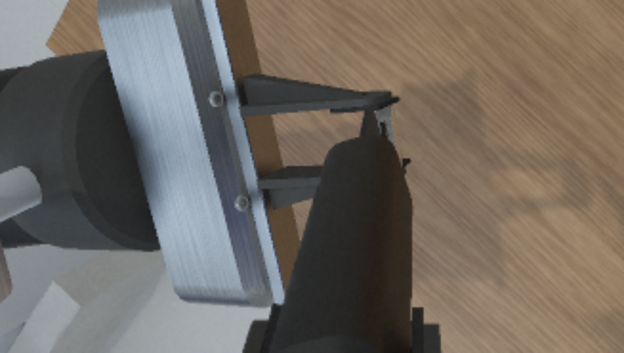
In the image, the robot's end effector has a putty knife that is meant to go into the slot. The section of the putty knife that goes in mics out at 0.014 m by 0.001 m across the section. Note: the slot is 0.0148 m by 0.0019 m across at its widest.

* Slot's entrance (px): [387, 148]
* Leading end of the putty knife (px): [377, 125]
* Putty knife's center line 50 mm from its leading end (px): [365, 212]
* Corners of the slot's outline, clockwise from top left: [379, 122], [386, 121], [396, 173], [389, 174]
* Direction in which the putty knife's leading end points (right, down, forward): [-0.03, -0.41, 0.91]
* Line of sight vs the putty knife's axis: 19°
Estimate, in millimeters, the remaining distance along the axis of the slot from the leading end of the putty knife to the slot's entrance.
Unclear when looking along the axis: probably 12 to 35 mm. A look from the side would settle it.
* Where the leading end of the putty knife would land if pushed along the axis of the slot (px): [381, 106]
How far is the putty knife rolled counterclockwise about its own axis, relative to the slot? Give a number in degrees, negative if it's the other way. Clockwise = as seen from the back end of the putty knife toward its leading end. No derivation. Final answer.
6
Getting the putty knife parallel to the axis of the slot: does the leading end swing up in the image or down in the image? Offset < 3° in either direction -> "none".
Down
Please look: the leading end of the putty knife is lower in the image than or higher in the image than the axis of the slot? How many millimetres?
Higher, 11.4 mm
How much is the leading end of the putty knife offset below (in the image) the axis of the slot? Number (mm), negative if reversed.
-11.4
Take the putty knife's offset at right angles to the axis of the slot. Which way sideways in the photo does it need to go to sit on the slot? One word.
right
